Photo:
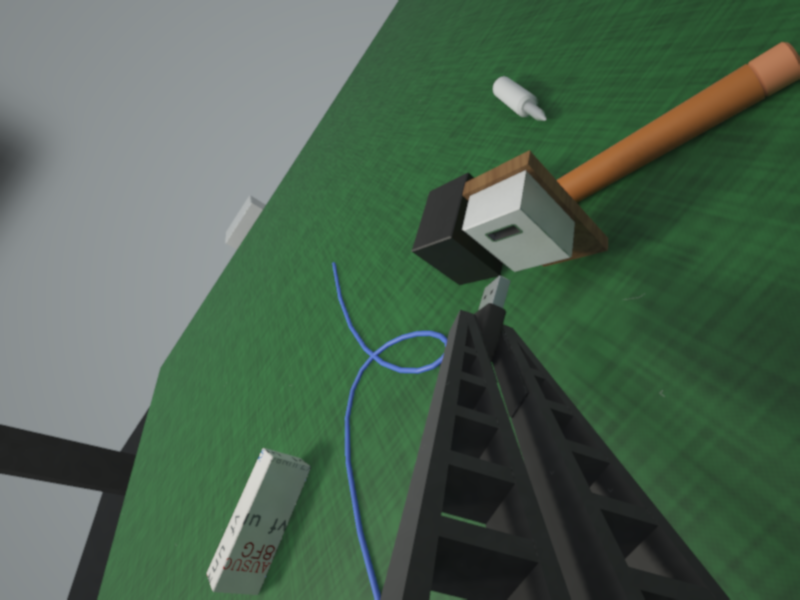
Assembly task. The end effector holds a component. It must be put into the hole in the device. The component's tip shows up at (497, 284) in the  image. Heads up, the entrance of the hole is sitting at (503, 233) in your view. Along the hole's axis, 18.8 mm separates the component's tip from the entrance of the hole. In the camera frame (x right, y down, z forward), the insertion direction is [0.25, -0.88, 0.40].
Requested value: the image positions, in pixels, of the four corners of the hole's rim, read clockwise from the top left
(486, 234), (513, 224), (521, 231), (494, 241)
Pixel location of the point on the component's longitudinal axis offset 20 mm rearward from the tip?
(483, 332)
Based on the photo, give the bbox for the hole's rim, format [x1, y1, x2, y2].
[486, 224, 521, 241]
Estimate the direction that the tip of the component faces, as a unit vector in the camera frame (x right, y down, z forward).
[0.34, -0.84, 0.41]
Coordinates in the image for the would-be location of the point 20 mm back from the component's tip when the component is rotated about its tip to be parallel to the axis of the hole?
(488, 334)
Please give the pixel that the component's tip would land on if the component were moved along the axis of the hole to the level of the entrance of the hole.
(504, 241)
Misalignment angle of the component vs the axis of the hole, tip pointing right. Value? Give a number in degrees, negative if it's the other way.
5.3
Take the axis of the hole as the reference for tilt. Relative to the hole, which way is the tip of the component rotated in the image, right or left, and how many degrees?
Right, 5.3 degrees
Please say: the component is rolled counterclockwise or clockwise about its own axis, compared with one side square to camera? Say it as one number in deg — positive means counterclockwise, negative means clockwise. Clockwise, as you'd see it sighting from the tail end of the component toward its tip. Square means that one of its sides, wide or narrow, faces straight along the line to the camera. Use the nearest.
-19.6
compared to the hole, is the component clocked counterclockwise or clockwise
counterclockwise
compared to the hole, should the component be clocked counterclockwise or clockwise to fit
clockwise
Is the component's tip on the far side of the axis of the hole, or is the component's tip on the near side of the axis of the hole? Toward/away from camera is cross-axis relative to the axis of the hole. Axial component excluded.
far side
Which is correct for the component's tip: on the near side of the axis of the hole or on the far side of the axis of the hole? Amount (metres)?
far side, 0.005 m
